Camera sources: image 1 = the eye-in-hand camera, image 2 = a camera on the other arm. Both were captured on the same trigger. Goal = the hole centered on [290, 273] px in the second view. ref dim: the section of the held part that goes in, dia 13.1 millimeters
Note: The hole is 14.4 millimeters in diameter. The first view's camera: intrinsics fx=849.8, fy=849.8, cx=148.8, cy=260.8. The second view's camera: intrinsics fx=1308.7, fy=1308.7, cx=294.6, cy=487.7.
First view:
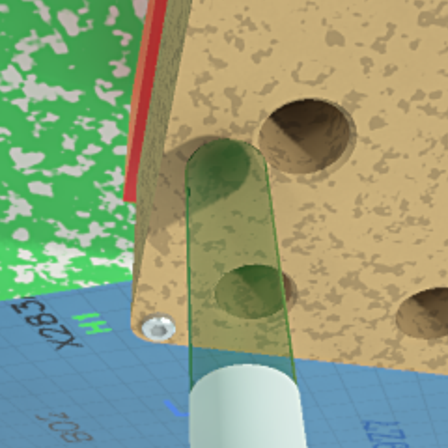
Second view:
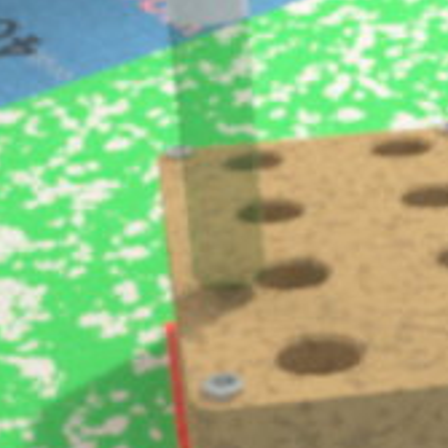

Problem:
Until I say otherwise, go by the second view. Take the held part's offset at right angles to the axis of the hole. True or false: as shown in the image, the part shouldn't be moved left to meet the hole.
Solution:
True
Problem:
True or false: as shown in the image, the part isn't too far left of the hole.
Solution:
False
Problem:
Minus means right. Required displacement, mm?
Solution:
-11.2 mm
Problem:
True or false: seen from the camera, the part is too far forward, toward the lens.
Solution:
True
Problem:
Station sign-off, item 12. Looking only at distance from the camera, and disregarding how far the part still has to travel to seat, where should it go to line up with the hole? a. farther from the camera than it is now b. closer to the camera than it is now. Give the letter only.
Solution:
a
